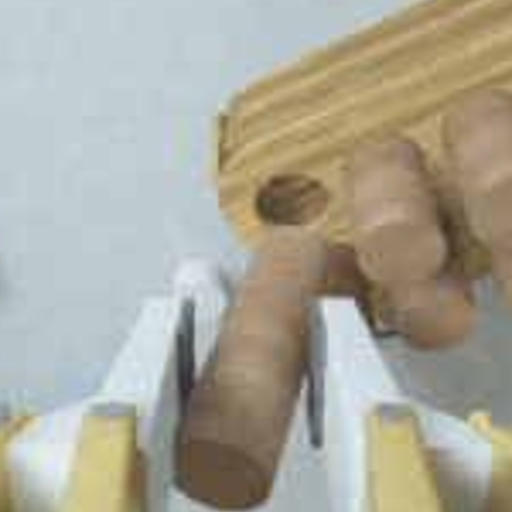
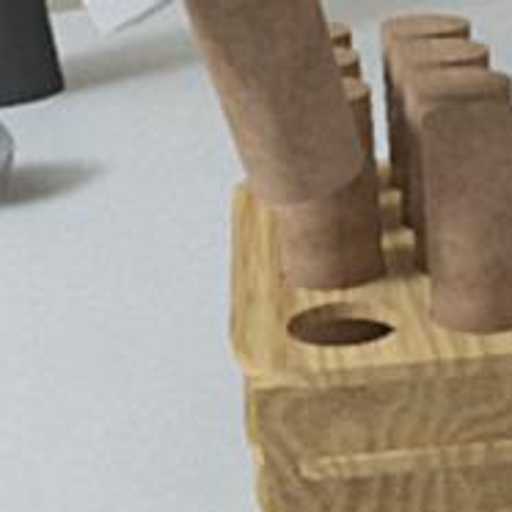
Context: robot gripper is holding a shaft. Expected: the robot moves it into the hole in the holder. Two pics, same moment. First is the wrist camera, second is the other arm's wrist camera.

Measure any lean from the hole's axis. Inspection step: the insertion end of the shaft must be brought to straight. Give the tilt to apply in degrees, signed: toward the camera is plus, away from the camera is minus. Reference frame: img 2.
10.6°

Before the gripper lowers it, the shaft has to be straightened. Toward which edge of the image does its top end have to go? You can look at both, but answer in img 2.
Right

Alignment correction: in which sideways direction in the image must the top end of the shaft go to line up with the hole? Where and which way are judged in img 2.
Right

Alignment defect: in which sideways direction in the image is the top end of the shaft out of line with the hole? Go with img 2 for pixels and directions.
Left

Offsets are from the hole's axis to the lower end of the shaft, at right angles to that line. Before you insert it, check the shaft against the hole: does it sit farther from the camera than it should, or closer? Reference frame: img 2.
Farther

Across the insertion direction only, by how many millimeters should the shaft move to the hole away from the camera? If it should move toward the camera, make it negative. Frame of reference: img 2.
-1.5 mm

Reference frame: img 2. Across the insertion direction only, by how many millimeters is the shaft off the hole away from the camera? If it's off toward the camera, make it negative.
+1.5 mm

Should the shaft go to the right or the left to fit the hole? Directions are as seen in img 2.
It should go to the right.
